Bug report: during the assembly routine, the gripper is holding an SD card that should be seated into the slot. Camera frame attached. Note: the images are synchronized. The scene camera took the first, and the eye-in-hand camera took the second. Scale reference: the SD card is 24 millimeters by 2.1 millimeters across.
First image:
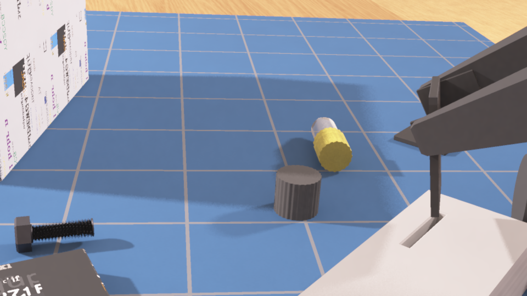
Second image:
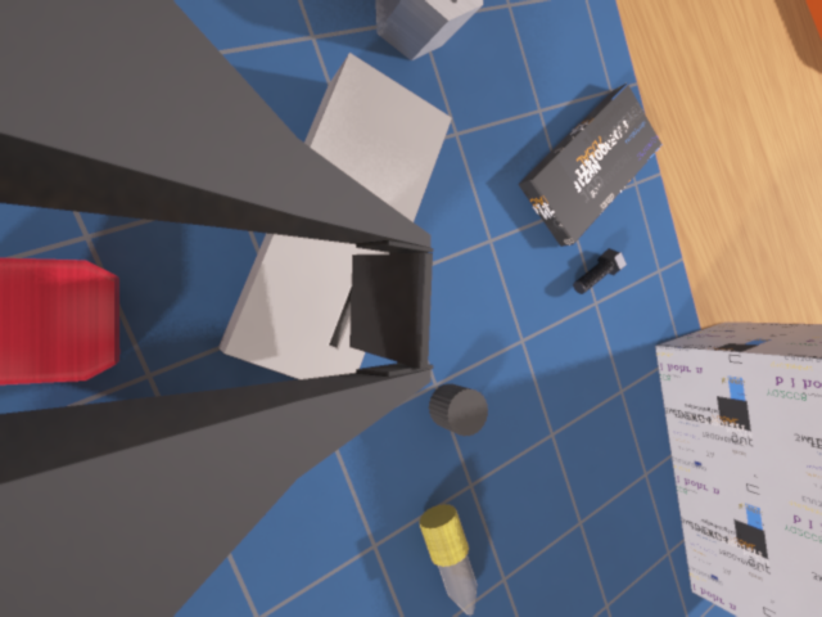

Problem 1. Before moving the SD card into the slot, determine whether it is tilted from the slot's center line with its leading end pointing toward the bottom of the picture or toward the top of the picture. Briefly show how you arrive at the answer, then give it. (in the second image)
Leading end at [353, 301]
30 mm back along its center line: [421, 310]
If it were straight, that would be at [400, 299]
The difference has a component of 12.3 px toward the bottom of the picture
At about 4.83 px/mm, that's 12.3 / 4.83 = 2.5 mm
Its back end leans asin(2.5 / 30) = 5° that way, so its leading end points toward the top of the picture
So: up
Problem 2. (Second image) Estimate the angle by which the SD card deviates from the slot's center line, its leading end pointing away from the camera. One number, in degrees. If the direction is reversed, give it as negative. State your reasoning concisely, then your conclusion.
Leading end at [353, 301]
30 mm back along its center line: [421, 310]
If it were straight, that would be at [400, 299]
The difference has a component of 21.7 px further from the camera
At about 4.38 px/mm, that's 21.7 / 4.38 = 5.0 mm
Its back end leans asin(5.0 / 30) = 10° that way, so its leading end points nearer to the camera
So: -10
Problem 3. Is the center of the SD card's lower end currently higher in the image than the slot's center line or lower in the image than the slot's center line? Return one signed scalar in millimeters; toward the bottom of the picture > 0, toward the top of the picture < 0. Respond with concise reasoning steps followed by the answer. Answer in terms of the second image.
Leading end at [353, 301], slot at [349, 305]
Gap along the axis ≈ 9.7 mm
Pushed straight in, it lands at [342, 301]
Its miss has a component of 3.9 px toward the top of the picture
Scale that way ≈ 3.61 px/mm
Offset = 3.9 / 3.61 = 1.1 mm
So: -1.1
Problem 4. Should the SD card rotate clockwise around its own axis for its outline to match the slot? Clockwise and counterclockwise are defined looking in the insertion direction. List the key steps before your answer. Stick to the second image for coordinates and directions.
Across its leading end, its midline runs from [352, 347] to [355, 254]
Matched to the slot, that would run from [337, 344] to [370, 258]
So it's rolled about 22° anticlockwise
So: yes
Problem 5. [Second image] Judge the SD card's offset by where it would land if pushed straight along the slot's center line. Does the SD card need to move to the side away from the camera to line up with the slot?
Yes
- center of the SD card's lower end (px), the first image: [436, 200]
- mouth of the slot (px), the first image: [424, 228]
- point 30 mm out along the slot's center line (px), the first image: [441, 129]
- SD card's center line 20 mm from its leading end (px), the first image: [435, 130]
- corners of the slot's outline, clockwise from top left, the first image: [400, 243], [438, 210], [446, 213], [409, 247]
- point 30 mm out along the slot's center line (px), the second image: [390, 304]
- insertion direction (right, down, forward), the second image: [-0.42, 0.00, 0.91]
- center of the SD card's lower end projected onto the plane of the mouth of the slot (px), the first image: [430, 231]
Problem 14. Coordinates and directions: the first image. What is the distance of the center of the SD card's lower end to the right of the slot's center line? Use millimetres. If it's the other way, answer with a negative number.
1.8
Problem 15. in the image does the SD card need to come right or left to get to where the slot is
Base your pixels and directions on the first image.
left
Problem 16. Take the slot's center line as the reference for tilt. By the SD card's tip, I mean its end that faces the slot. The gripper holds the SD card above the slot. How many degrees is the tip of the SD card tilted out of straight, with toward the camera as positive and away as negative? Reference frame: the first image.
+4°
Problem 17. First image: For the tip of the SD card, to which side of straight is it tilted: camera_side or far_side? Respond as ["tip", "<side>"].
["tip", "camera_side"]
